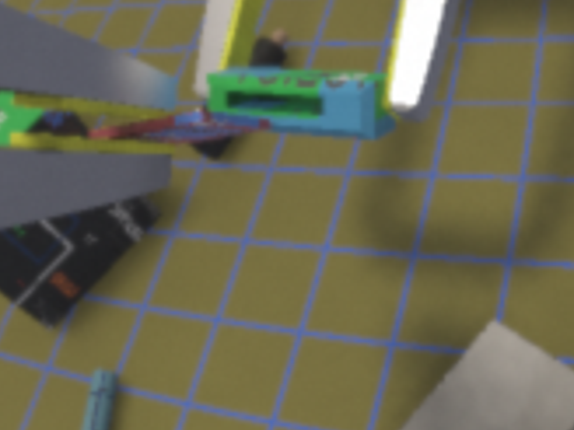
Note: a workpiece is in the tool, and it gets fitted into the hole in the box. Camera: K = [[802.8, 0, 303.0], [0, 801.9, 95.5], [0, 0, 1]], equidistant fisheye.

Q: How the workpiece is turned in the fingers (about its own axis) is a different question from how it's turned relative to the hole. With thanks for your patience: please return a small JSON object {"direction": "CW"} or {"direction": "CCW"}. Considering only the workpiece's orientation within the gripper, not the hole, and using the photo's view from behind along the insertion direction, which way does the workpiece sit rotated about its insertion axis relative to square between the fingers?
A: {"direction": "CCW"}
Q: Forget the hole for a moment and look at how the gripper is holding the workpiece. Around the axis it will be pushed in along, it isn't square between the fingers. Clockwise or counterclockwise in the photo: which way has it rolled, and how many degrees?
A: counterclockwise, 13 degrees
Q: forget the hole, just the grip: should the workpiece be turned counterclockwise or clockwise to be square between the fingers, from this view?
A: clockwise
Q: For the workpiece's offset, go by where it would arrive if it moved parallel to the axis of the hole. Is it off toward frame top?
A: No
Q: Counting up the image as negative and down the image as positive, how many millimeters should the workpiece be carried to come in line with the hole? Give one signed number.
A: -3 mm
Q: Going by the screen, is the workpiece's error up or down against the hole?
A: The error is down on the screen.
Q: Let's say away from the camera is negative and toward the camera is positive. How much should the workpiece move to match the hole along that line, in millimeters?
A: +3 mm
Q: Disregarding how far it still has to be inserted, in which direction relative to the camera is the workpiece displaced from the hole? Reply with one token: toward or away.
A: away
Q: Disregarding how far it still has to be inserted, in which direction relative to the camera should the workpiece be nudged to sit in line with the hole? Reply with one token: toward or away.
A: toward
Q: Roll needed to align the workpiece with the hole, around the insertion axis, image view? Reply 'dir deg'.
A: cw 13
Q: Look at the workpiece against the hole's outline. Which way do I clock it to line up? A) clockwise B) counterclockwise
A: A
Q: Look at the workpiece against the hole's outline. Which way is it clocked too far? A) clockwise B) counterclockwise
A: B
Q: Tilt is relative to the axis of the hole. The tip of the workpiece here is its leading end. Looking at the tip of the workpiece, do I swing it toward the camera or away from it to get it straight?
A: Toward
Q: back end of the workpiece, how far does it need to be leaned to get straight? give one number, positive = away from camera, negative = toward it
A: +12°
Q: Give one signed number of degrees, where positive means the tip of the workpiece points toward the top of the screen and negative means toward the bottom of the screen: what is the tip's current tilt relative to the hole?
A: -10
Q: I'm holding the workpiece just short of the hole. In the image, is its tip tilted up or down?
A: Down
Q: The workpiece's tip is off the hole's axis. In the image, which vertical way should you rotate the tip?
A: Up
